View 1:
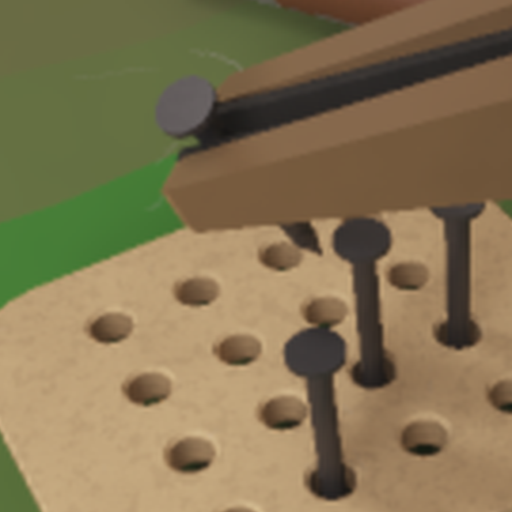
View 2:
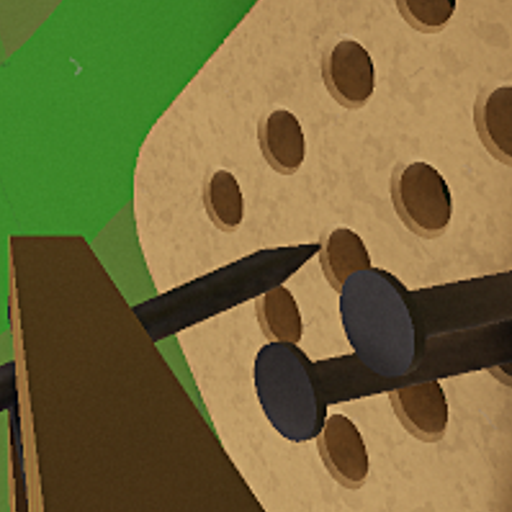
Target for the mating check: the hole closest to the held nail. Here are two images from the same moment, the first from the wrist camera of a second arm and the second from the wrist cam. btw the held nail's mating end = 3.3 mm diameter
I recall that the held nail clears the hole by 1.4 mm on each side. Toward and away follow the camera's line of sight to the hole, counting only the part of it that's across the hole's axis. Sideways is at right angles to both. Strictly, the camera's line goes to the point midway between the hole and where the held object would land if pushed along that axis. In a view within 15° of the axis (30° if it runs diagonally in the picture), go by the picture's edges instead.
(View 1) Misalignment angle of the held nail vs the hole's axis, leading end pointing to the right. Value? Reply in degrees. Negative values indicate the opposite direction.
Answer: 21

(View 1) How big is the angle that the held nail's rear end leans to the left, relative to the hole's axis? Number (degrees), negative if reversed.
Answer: 21

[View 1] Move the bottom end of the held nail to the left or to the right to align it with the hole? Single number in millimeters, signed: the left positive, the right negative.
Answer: 0.2

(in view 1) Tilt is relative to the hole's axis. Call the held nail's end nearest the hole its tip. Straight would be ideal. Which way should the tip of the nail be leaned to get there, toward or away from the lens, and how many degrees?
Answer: Toward the lens, 15°

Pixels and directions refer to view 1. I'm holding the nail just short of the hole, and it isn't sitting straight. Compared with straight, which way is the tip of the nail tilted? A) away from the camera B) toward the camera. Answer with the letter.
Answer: A

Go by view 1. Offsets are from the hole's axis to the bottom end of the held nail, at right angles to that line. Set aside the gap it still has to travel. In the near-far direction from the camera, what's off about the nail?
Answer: It's too near the camera.

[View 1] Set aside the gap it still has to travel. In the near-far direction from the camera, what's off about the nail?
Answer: It's too near the camera.
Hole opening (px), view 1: (326, 308)
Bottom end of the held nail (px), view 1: (320, 254)
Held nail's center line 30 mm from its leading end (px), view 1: (209, 132)
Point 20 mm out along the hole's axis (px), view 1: (312, 198)
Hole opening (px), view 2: (420, 196)
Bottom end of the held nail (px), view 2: (319, 245)
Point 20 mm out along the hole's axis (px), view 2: (244, 225)
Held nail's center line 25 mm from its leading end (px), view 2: (61, 361)
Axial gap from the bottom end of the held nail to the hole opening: 12.7 mm
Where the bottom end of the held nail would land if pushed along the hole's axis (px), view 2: (429, 226)
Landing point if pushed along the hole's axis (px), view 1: (329, 321)

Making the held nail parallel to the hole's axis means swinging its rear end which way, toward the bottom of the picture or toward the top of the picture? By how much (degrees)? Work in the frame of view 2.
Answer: Up, 13 degrees

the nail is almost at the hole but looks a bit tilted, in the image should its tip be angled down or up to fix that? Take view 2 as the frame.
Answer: its tip should be angled down.
